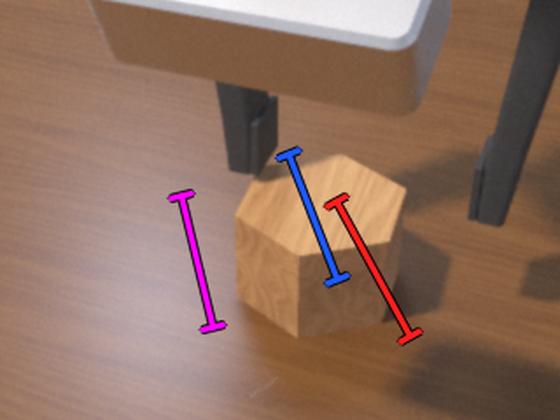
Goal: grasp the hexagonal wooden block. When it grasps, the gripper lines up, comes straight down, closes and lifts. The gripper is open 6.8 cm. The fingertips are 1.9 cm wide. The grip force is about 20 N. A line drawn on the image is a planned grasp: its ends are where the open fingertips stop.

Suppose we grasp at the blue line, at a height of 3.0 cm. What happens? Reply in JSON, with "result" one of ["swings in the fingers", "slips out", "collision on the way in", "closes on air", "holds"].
{"result": "holds"}
